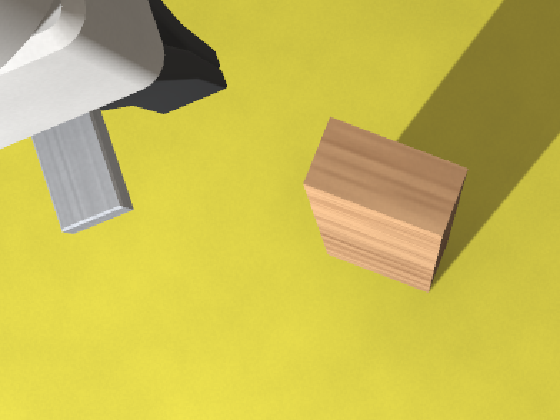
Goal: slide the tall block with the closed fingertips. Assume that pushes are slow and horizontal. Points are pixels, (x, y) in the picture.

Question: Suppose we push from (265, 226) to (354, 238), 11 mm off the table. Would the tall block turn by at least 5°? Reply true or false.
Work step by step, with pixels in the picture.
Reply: In the picture, it goes mostly right.
The center of mass is at (386, 218). Projected to the push's height, it's at (387, 244).
The push's line passes through the center of mass.
Pushing right, through the center of mass, slides it with almost no turn.
Answer: false
